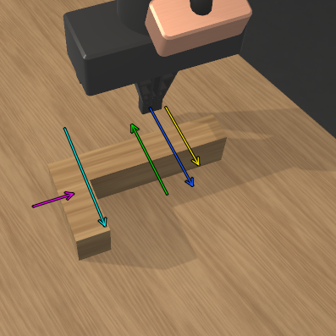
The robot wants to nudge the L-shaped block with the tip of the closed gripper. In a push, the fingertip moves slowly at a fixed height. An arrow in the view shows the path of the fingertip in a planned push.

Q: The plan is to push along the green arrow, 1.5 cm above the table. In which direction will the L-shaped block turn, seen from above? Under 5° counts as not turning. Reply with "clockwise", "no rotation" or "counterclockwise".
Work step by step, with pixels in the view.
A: The push goes from (167, 194) to (131, 124).
In the view, it goes mostly up.
The center of mass is at (125, 175).
The push's line passes right of the center of mass.
Pushing up, right of the center of mass, turns it counterclockwise.
Answer: counterclockwise
